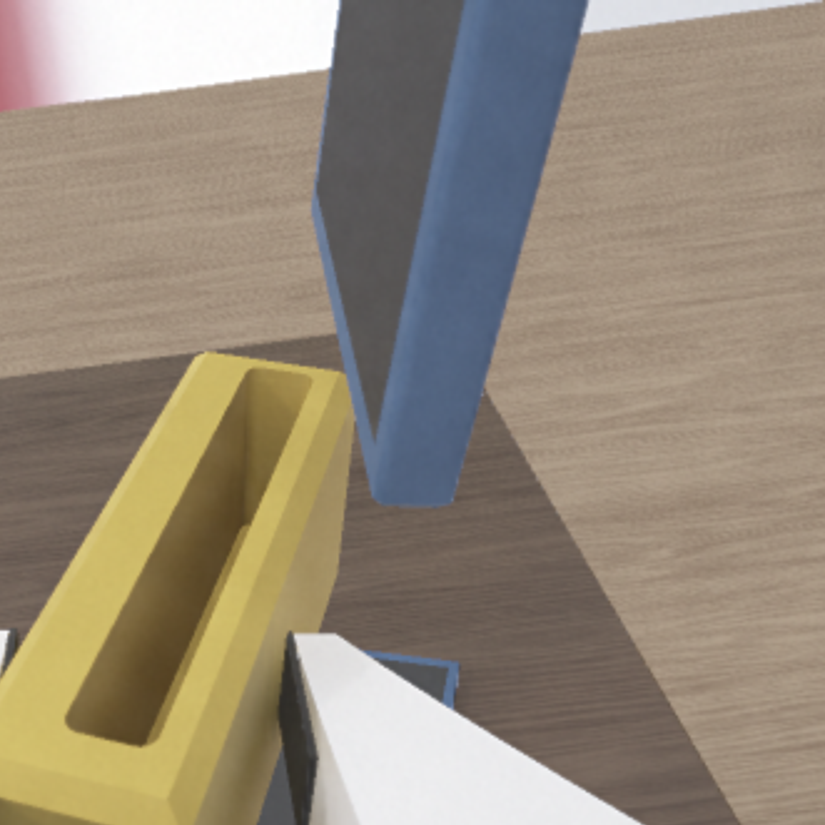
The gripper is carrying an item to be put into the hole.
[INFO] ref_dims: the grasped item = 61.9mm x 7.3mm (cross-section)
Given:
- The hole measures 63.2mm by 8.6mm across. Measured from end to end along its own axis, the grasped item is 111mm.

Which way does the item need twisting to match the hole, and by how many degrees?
Clockwise, 17.8°
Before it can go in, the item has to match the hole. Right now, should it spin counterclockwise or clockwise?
clockwise
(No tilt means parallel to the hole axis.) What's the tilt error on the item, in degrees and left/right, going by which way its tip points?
3.4° left
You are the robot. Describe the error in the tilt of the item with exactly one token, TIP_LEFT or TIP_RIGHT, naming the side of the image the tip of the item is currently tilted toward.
TIP_LEFT
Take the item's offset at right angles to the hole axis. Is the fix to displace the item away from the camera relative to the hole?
No
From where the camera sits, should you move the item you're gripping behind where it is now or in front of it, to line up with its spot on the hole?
In front
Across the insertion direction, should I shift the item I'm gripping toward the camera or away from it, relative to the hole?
I should shift it toward the camera.
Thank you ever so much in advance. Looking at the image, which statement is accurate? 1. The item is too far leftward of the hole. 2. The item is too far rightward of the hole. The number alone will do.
2
